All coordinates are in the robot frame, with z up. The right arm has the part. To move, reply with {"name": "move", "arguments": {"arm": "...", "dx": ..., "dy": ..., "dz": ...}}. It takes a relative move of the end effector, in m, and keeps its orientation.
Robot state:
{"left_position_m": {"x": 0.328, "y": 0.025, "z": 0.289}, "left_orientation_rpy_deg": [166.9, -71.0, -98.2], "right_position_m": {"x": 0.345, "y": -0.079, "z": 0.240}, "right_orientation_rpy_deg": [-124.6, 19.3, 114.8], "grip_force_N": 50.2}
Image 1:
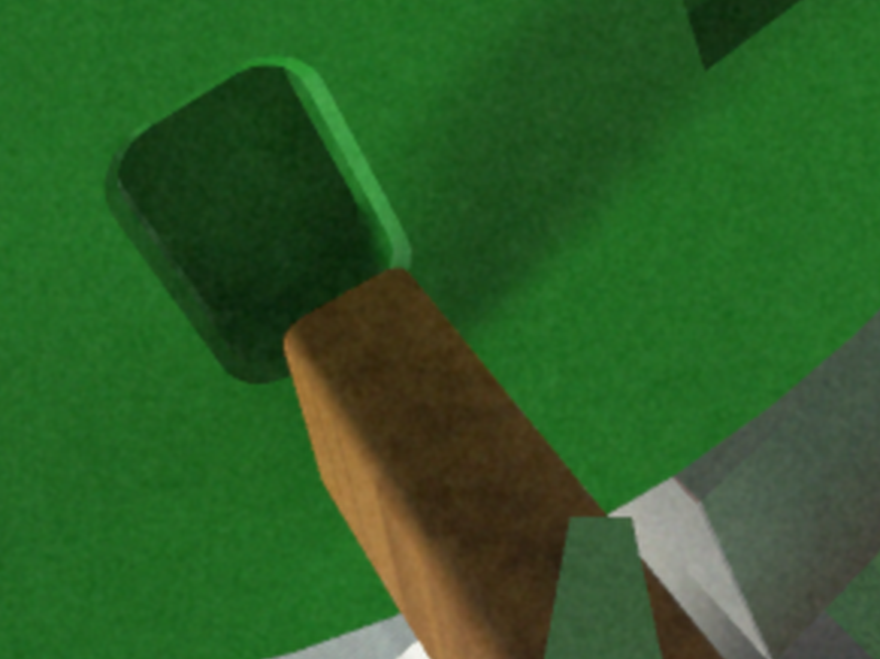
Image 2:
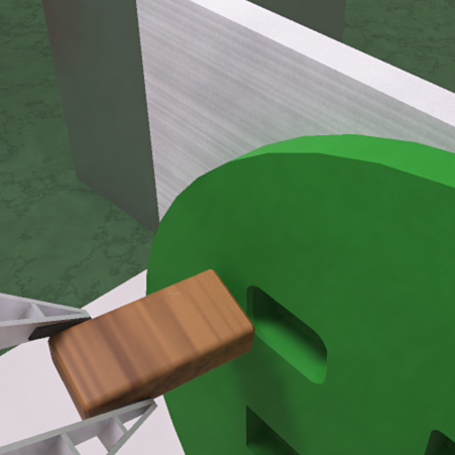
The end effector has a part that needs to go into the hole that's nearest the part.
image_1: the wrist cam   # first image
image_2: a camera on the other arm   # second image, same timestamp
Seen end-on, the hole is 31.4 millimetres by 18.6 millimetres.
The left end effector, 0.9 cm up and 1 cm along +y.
{"name": "move", "arguments": {"arm": "left", "dx": 0.000, "dy": 0.010, "dz": 0.009}}
